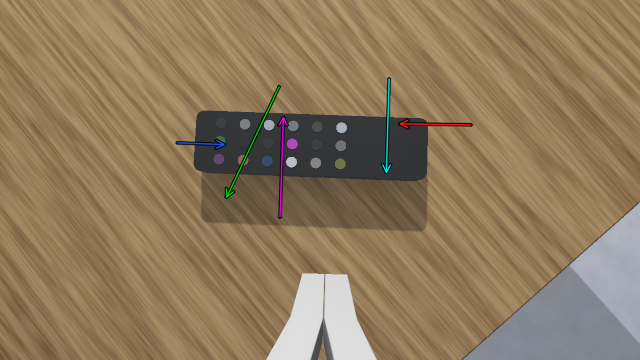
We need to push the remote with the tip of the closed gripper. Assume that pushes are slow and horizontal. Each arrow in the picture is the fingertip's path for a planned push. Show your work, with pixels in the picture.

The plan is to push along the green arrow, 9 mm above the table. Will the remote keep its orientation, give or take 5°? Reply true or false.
Center of mass: (311, 146)
Path: (279, 86) to (226, 197)
Looking along the push, its line passes 37 mm right of the center of mass.
Pushing on the right turns it counterclockwise.
Answer: false
